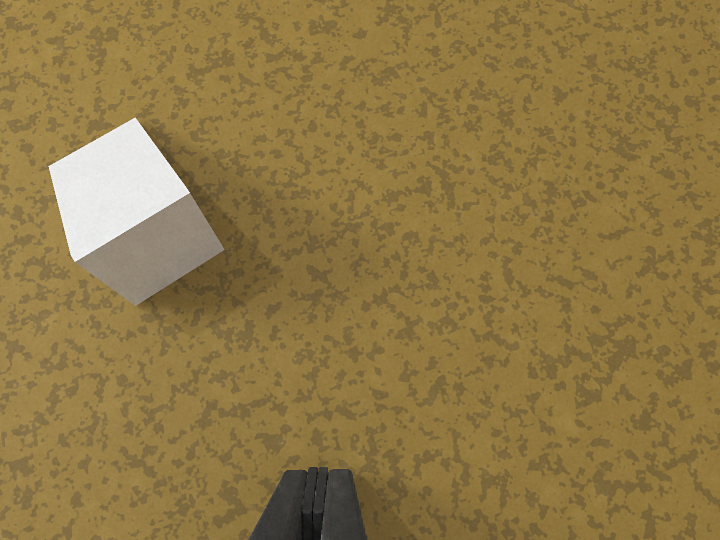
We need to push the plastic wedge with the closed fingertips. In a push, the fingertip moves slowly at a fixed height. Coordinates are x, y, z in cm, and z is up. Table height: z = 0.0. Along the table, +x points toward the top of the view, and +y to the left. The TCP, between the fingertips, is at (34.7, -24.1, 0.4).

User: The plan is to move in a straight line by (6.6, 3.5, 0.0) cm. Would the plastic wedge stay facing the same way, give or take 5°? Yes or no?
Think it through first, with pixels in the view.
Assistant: The push goes from (318, 489) to (202, 245).
In the view, it goes mostly up.
The center of mass is at (133, 210). Projected to the push's height, it's at (144, 222).
The push's line passes right of the center of mass.
Pushing up, right of the center of mass, turns it counterclockwise.
Answer: No
